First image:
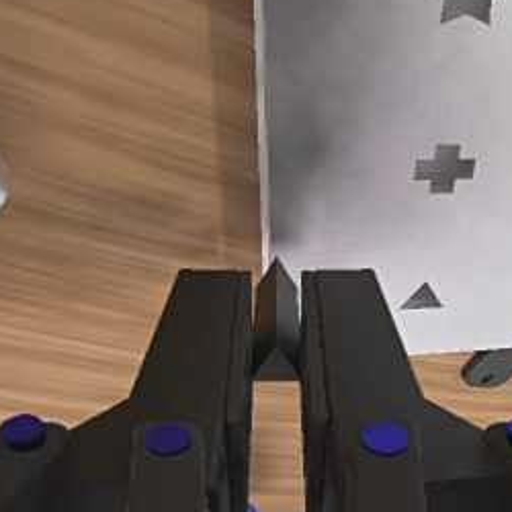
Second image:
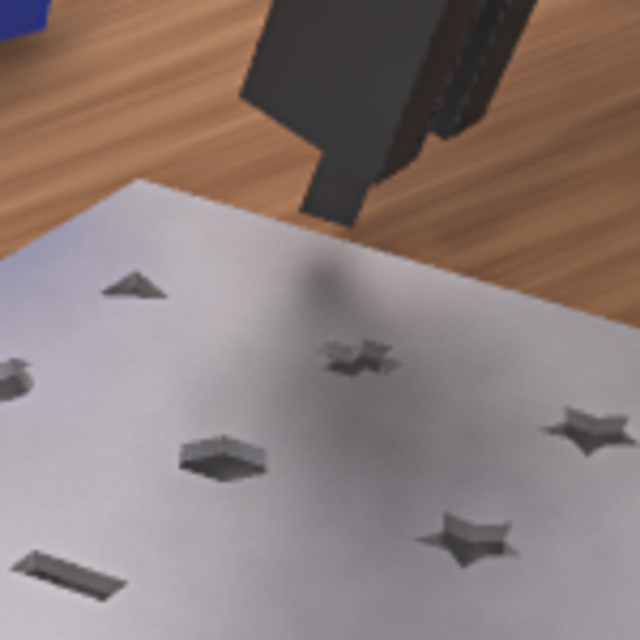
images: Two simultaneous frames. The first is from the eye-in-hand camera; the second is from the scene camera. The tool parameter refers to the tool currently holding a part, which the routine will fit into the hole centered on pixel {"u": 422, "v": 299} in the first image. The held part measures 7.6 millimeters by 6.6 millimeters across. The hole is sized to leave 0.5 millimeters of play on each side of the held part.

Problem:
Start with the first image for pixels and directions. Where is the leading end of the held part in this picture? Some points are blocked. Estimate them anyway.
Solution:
[276, 277]

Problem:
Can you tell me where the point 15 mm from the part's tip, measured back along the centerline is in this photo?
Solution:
[276, 321]

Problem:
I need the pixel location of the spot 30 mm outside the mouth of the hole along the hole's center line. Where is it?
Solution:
[449, 428]

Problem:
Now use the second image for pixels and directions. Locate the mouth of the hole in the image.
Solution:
[135, 288]

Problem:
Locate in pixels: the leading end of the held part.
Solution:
[325, 211]

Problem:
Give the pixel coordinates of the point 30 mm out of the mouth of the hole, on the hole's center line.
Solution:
[143, 62]

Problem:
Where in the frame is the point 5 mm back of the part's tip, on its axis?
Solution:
[338, 181]

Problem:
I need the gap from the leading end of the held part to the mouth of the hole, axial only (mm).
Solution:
3.7

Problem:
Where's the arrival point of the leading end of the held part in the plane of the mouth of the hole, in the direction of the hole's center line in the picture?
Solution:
[323, 237]

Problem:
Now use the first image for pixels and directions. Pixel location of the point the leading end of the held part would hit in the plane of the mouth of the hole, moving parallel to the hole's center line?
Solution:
[276, 262]

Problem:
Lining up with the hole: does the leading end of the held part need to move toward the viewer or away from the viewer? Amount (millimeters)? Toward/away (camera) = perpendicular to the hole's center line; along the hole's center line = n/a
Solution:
15.4 mm away

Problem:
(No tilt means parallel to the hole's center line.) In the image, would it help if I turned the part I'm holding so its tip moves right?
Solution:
Yes

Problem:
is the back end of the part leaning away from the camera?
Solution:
no

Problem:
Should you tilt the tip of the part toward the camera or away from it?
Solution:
toward

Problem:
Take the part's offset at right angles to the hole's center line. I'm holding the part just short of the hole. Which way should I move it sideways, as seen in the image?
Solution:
Right.

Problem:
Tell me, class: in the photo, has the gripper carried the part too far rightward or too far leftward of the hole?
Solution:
It has carried it too far leftward.
